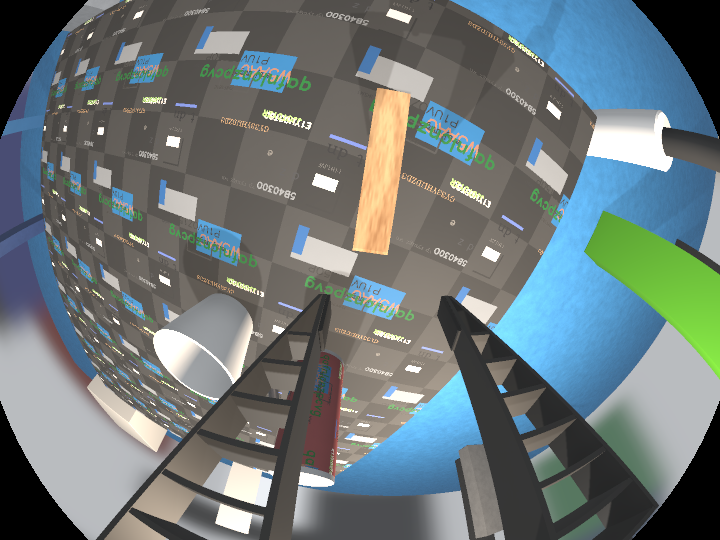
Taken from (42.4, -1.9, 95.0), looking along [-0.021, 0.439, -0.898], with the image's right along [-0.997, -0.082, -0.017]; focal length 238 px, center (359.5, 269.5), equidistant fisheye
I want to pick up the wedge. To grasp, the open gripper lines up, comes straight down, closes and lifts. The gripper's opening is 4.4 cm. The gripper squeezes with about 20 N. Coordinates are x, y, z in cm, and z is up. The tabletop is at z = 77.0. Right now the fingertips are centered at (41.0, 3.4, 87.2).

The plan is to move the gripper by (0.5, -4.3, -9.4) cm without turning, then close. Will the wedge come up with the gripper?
Yes.
